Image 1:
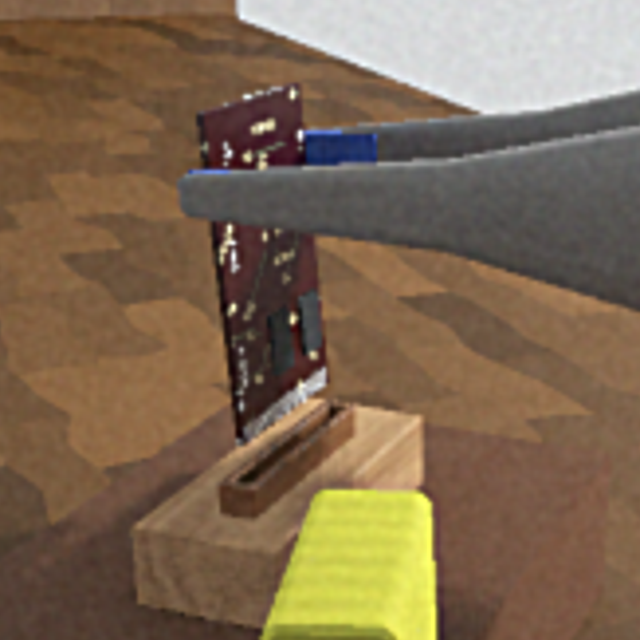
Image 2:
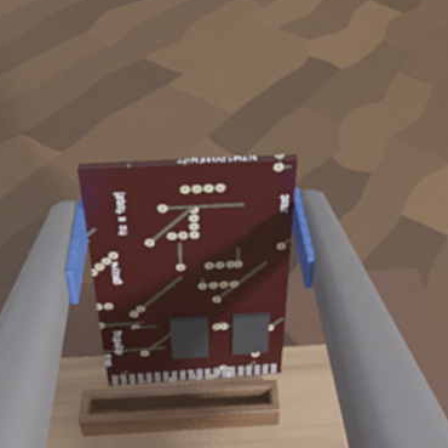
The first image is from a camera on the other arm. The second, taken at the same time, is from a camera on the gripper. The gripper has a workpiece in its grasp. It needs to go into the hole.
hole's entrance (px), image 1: [291, 441]
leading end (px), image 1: [286, 412]
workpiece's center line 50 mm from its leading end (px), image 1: [259, 179]
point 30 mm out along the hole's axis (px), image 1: [287, 306]
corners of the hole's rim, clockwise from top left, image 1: [232, 479], [328, 404], [343, 406], [248, 482]
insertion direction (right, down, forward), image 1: [-0.06, 0.92, 0.39]
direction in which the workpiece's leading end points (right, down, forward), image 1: [0.03, 0.94, 0.35]
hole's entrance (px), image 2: [180, 400]
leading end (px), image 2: [195, 377]
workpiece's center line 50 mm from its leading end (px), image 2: [191, 224]
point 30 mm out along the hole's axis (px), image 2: [172, 329]
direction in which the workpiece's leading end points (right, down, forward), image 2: [-0.03, 0.85, 0.52]
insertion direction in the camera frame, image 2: [-0.01, 0.80, 0.60]
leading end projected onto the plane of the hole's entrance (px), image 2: [196, 386]
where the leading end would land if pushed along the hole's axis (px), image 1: [286, 432]
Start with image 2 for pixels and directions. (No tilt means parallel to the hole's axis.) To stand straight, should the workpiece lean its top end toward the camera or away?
toward
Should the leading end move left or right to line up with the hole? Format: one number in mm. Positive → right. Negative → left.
-4
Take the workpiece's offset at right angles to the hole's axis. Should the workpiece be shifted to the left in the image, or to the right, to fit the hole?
It should be shifted to the left.
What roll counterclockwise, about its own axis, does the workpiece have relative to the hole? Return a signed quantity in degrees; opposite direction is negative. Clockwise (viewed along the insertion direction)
2
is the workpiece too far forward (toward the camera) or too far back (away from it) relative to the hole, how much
too far back, 3 mm
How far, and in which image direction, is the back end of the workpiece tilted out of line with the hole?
2° to the right
